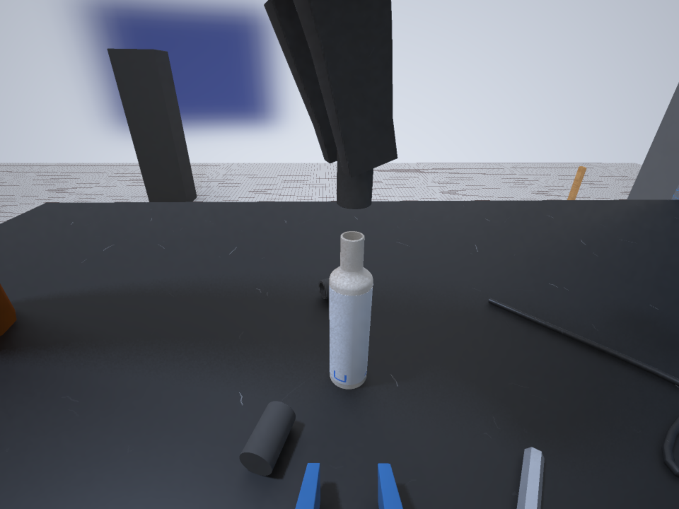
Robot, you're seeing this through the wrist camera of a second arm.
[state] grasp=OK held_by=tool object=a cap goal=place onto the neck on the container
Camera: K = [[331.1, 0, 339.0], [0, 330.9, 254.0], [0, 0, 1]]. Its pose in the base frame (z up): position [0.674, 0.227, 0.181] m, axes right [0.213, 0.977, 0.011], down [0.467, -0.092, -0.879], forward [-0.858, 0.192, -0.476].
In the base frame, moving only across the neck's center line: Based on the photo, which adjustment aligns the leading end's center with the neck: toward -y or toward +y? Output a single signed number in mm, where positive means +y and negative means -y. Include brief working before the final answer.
Move to the right ≈ -0.2 mm, along [0.26, 0.97, 0.00]
Move away from the viewer ≈ -2.0 mm, along [-0.97, 0.26, 0.00]
y: -0.2 × 0.97 + -2.0 × 0.26 = -0.7 mm
Final answer: -0.7
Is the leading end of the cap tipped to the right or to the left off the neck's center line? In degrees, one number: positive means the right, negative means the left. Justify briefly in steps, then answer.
Leading end at [354, 203]
10 mm back along its center line: [354, 184]
If it were straight, that would be at [354, 184]
The difference has a component of 0.0 px to the right
At about 1.99 px/mm, that's 0.0 / 1.99 = 0.0 mm
Its top leans asin(0.0 / 10) = 0° that way
Final answer: 0
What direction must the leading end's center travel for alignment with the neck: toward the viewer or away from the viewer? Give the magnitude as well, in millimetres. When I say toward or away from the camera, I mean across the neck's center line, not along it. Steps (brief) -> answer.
Leading end at [354, 203], neck at [352, 235]
Gap along the axis ≈ 17.8 mm
Pushed straight on, it lands at [353, 234]
Its miss has a component of 1.6 px away from the viewer
Scale that way ≈ 0.78 px/mm
Offset = 1.6 / 0.78 = 2.1 mm
Final answer: Toward, 2.1 mm
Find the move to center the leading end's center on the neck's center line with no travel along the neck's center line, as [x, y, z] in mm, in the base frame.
[1.9, -0.7, 0.0]
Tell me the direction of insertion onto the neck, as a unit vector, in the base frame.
[0.00, 0.00, -1.00]
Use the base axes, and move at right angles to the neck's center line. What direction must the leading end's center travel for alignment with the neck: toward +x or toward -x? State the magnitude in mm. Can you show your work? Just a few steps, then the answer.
Move to the right ≈ -0.2 mm, along [0.26, 0.97, 0.00]
Move away from the viewer ≈ -2.0 mm, along [-0.97, 0.26, 0.00]
x: -0.2 × 0.26 + -2.0 × -0.97 = 1.9 mm
Final answer: +x, 1.9 mm
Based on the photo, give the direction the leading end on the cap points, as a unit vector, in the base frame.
[0.00, 0.00, -1.00]
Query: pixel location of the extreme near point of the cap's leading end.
[353, 209]
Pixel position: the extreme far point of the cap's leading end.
[354, 197]
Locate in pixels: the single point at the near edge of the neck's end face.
[352, 241]
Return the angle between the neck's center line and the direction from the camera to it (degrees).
65°
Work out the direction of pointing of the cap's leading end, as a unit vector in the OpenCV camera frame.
[-0.01, 0.88, 0.48]
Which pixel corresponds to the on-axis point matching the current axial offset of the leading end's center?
[353, 204]
